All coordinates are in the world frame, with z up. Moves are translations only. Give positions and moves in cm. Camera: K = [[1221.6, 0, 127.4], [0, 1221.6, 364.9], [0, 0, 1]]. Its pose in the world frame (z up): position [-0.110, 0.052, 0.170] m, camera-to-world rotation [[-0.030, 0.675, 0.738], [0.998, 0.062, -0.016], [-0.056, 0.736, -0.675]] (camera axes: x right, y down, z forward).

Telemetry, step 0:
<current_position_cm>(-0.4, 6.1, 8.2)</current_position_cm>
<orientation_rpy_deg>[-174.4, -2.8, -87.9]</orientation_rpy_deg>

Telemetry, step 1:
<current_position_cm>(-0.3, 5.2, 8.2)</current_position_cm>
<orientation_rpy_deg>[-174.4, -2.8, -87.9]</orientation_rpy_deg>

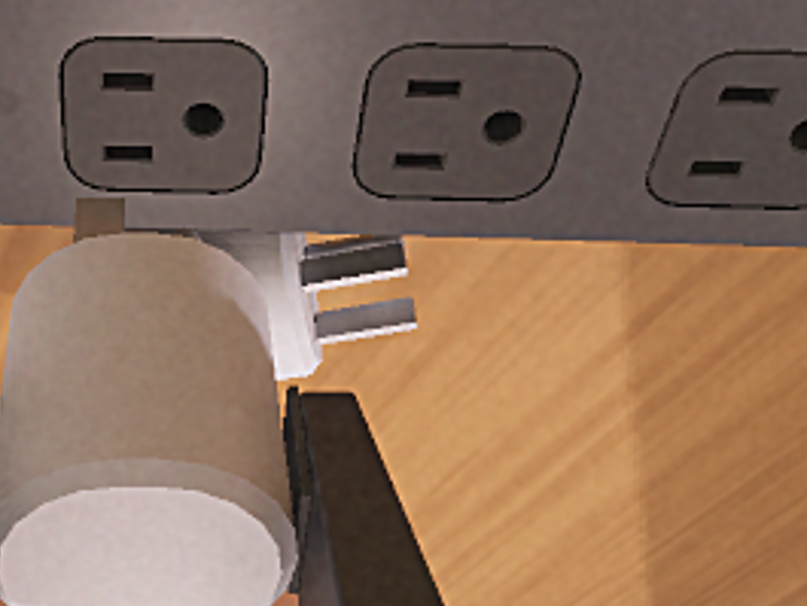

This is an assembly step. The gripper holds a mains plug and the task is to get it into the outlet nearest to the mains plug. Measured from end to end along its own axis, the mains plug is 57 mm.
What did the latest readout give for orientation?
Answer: [-174.4, -2.8, -87.9]

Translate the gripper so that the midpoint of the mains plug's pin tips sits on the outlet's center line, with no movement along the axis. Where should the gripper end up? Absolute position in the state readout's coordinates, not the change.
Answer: (-0.7, 5.4, 8.2)

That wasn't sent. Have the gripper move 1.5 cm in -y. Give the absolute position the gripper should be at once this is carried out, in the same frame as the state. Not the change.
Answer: (-0.3, 3.7, 8.2)
